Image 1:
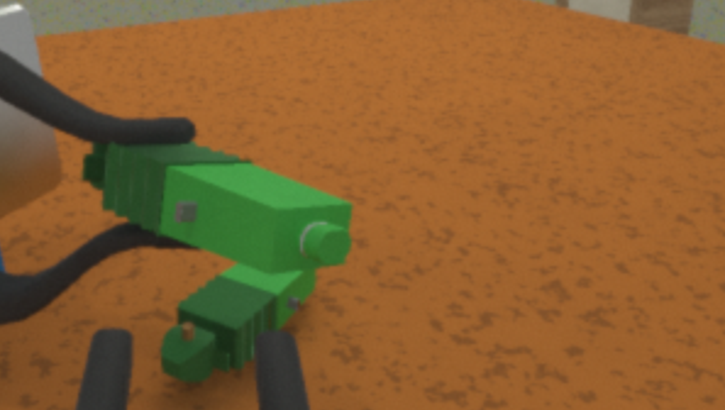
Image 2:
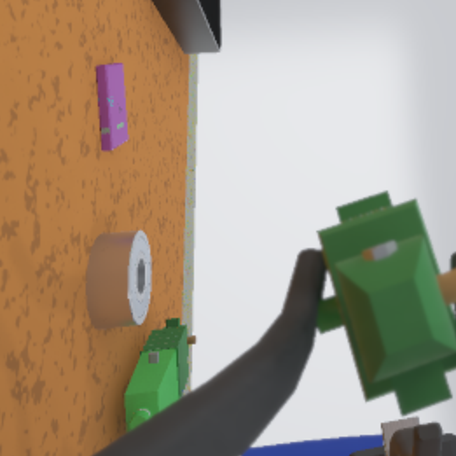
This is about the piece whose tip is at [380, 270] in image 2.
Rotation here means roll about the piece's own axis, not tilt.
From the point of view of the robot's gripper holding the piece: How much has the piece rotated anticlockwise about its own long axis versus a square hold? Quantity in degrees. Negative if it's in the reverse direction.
19
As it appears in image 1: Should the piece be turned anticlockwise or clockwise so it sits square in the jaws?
anticlockwise
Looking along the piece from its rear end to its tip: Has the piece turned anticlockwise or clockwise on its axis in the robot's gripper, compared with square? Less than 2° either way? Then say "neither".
anticlockwise
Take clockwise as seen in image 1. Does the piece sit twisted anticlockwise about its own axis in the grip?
no
